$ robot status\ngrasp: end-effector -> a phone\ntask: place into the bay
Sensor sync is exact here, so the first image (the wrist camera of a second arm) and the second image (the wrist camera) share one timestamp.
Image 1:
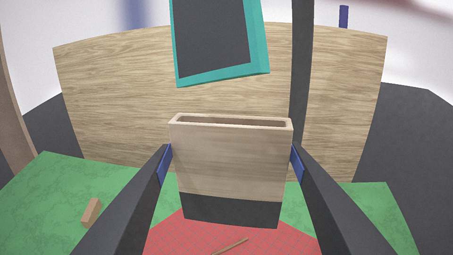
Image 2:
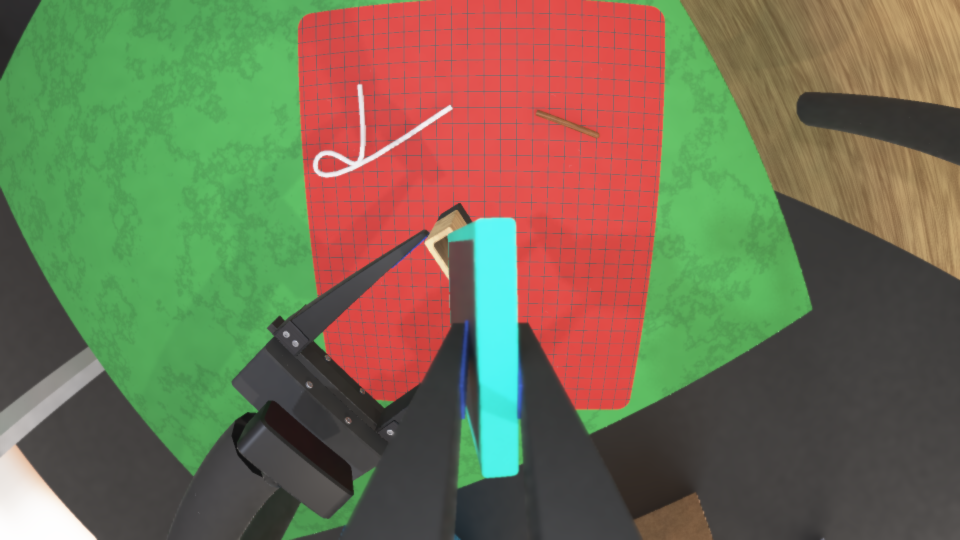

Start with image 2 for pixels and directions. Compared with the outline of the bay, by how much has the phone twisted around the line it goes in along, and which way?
Clockwise, 31°.
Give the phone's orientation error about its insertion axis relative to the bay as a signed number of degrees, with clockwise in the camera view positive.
31°
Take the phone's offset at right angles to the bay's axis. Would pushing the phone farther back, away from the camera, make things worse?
No
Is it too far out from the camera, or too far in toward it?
Too far in toward the camera, 3.2 mm.
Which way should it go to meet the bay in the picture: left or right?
Right
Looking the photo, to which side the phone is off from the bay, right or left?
Left
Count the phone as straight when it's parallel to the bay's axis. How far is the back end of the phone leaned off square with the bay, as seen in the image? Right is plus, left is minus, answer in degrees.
6°
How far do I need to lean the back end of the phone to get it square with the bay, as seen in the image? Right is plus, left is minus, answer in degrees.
-6°
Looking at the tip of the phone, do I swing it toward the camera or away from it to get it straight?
Toward
